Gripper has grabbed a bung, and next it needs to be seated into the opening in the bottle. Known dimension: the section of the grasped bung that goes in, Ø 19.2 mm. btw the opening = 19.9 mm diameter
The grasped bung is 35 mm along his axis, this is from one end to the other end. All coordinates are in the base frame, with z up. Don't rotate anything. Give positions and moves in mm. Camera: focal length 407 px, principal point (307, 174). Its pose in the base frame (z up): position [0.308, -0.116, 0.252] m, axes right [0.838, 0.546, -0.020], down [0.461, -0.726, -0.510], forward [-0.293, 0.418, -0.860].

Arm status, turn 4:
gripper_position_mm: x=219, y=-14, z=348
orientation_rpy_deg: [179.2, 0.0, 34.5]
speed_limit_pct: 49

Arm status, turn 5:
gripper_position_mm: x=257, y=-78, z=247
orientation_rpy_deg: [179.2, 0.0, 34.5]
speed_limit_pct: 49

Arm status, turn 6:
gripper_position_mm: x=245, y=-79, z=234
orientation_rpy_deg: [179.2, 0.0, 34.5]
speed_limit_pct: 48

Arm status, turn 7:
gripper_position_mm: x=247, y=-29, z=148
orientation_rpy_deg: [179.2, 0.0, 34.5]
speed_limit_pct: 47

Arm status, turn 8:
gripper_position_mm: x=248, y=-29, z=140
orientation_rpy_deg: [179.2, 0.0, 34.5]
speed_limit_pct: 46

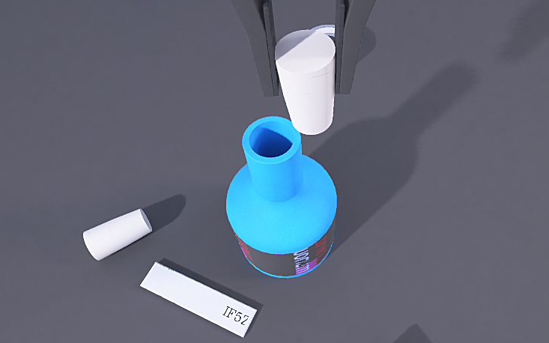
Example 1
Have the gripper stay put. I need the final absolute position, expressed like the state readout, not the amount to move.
x=248, y=-29, z=140
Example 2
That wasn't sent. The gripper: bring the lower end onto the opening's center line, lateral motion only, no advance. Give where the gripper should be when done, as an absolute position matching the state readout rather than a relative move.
x=232, y=-37, z=140
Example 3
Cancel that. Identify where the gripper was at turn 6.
x=245, y=-79, z=234
